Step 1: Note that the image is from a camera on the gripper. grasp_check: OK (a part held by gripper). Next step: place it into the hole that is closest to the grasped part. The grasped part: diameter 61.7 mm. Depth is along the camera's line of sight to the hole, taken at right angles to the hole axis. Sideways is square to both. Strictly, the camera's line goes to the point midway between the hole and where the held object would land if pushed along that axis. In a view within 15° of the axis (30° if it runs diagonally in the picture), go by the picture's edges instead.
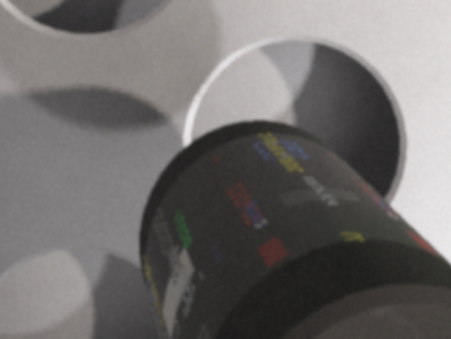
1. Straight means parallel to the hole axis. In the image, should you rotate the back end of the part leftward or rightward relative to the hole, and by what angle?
Leftward, 9°
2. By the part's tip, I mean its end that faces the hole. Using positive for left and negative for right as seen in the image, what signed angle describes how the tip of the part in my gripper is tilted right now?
9°
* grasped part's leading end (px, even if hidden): [251, 233]
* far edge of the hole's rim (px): [331, 245]
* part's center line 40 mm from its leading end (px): [301, 316]
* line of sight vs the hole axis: 23 degrees
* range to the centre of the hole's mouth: 28.3 cm
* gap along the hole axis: 46.1 mm
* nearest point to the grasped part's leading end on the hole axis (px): [327, 213]
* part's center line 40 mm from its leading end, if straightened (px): [275, 324]
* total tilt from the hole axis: 9 degrees
